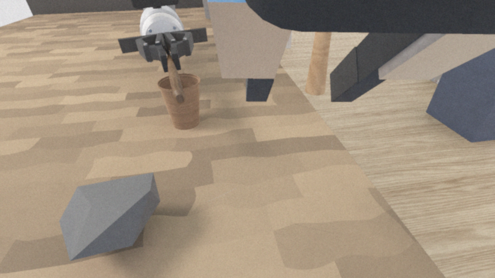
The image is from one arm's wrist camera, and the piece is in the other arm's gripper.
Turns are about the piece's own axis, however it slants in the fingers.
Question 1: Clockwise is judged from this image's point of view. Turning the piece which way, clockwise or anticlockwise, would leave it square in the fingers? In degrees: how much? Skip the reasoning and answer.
10.8° clockwise

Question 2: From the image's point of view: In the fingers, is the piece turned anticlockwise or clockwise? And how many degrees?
10.8° anticlockwise

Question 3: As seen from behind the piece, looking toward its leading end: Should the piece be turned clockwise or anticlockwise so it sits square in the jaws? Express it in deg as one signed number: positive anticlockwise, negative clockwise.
10.8
